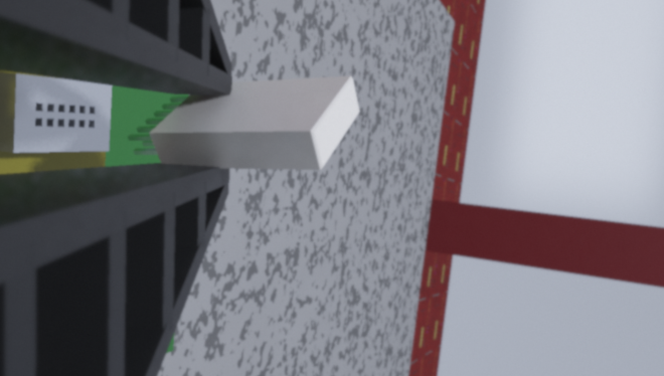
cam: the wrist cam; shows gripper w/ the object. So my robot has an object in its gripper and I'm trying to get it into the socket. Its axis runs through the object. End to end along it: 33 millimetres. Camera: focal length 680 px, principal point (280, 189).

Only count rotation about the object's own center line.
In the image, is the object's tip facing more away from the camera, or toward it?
Away

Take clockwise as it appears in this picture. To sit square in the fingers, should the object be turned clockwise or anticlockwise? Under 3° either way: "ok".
Clockwise

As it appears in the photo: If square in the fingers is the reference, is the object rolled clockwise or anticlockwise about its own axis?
Anticlockwise

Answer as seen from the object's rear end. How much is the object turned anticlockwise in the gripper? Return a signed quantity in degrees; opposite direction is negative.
+30.9
